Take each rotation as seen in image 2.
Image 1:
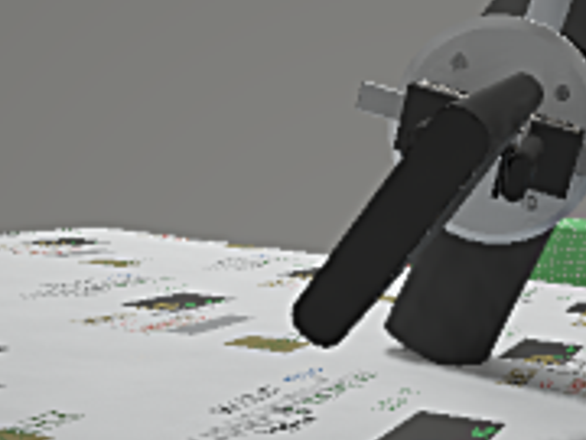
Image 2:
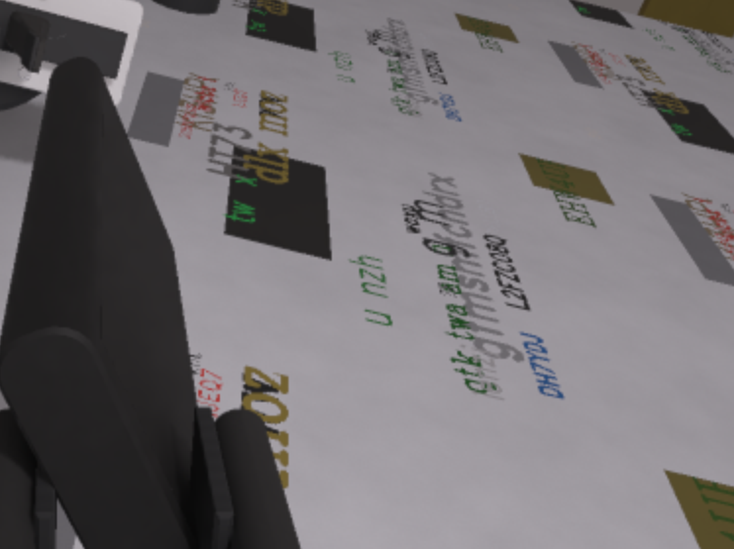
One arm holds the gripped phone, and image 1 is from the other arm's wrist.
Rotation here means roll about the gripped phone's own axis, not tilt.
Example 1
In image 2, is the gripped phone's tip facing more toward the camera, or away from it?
away
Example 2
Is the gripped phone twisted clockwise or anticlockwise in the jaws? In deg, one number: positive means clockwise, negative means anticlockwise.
-23
